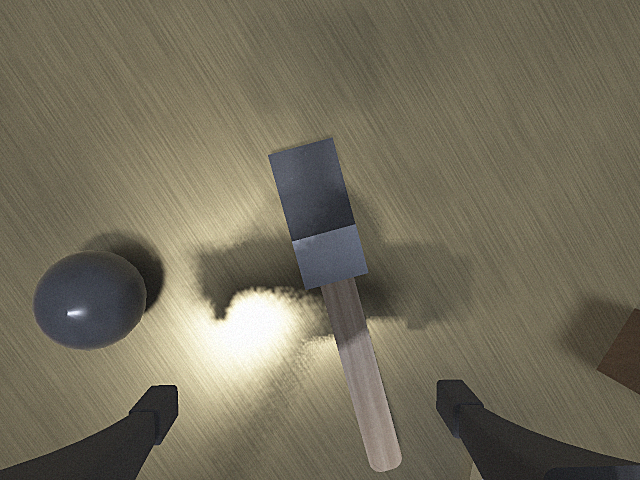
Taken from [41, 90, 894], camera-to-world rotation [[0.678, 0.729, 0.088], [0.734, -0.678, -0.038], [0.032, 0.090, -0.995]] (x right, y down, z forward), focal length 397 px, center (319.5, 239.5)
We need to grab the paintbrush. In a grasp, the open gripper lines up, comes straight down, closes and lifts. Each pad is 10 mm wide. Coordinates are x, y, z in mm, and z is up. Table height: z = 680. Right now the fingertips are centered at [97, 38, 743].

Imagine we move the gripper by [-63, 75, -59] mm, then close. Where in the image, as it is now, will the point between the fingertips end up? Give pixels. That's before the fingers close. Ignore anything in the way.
[331, 165]

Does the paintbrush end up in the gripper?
Yes.
